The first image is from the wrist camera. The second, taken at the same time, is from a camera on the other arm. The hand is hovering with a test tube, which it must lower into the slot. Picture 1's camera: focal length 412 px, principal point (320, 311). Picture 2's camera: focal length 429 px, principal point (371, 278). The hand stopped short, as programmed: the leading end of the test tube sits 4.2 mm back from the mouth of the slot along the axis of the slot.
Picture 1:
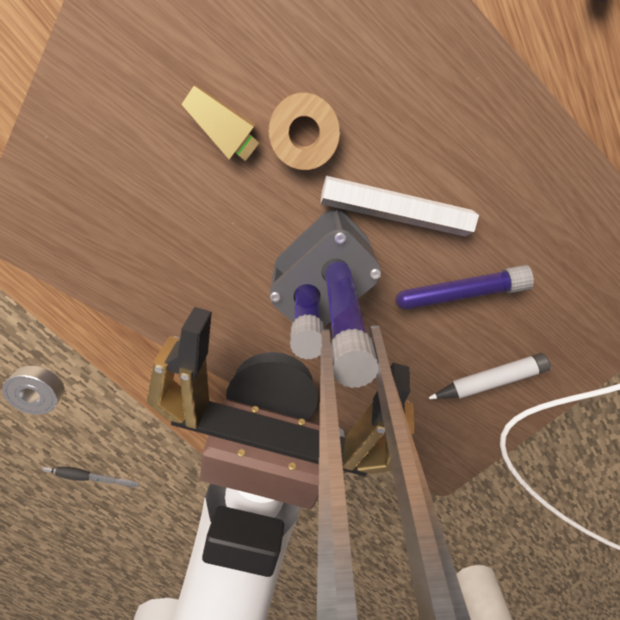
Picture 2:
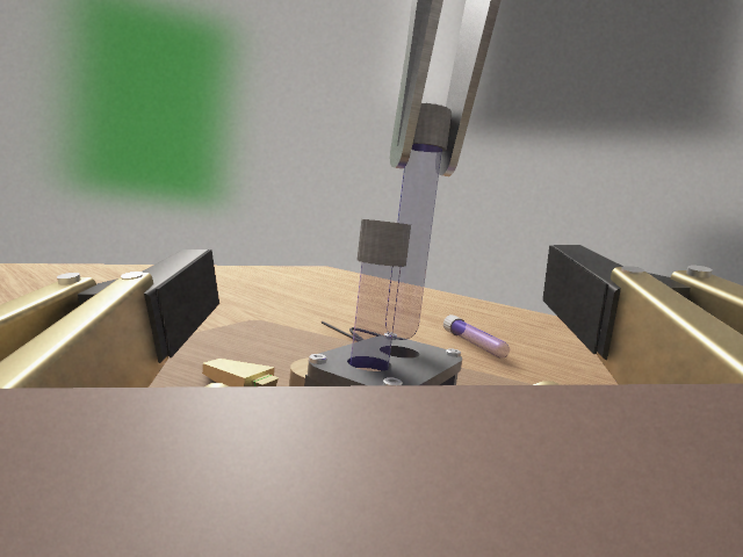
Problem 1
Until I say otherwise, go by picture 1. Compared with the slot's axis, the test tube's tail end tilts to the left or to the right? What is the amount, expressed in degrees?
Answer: 0 degrees
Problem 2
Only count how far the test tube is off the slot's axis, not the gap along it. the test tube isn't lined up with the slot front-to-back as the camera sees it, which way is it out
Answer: forward, toward the camera
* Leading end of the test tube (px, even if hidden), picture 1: (337, 269)
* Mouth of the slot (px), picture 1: (335, 271)
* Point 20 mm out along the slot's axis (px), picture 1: (338, 287)
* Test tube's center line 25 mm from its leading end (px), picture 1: (341, 289)
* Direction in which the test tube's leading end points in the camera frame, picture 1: [-0.04, -0.49, 0.87]
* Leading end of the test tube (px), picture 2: (400, 339)
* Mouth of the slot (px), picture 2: (399, 351)
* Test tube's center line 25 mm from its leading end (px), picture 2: (407, 278)
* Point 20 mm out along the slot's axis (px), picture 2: (405, 303)
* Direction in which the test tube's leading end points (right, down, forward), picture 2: [-0.12, 0.99, 0.12]
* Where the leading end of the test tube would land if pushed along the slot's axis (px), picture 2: (398, 349)
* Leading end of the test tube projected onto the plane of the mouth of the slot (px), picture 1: (336, 266)
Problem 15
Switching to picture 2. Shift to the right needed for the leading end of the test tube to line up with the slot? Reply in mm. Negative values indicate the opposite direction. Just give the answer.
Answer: 0.4
